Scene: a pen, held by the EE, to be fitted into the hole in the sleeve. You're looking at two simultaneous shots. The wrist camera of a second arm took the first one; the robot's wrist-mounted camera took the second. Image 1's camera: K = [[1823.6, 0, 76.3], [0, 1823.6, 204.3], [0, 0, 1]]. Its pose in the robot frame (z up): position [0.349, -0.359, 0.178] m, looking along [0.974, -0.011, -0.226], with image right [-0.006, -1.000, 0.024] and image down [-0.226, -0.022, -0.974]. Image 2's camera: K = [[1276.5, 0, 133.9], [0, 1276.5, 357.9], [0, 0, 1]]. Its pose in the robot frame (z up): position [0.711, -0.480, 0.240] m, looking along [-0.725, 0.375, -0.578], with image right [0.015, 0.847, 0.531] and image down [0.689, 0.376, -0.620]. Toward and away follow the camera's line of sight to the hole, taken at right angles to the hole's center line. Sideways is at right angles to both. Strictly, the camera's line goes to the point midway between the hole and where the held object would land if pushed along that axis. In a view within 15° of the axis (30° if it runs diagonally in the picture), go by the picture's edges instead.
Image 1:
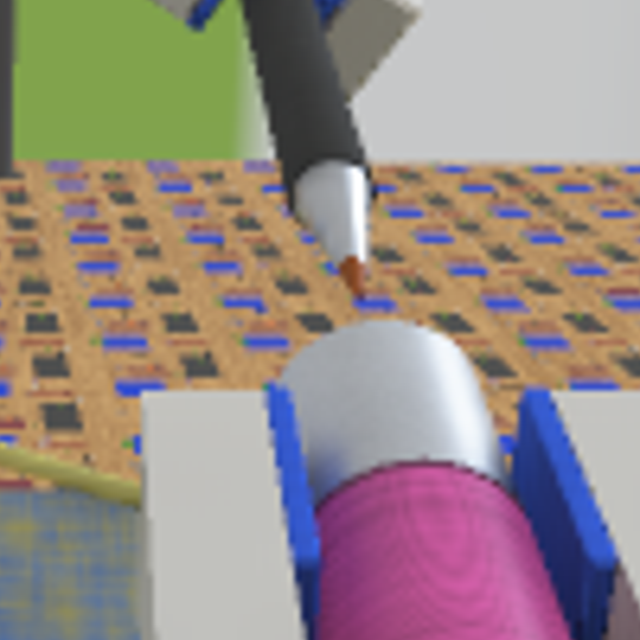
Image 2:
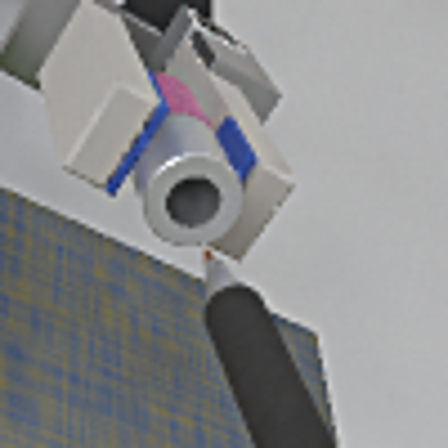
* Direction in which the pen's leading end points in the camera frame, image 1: [0.01, 0.46, -0.89]
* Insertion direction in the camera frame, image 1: [0.00, 0.46, -0.89]

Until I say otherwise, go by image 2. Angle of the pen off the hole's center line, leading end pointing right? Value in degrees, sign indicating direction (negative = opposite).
0

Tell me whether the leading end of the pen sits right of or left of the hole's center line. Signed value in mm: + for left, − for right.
1
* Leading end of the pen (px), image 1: (359, 295)
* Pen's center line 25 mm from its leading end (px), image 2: (237, 319)

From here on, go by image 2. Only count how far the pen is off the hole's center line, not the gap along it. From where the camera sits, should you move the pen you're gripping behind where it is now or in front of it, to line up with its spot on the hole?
Behind

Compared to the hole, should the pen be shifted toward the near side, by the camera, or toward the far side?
Toward the far side, 1 mm.
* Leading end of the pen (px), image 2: (206, 251)
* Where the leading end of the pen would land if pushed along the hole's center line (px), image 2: (184, 200)
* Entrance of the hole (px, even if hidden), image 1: (374, 408)
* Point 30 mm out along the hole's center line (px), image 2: (225, 272)
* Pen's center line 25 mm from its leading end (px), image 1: (328, 187)
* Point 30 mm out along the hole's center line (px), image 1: (334, 253)
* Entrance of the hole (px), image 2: (193, 202)
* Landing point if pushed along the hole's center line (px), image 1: (392, 414)
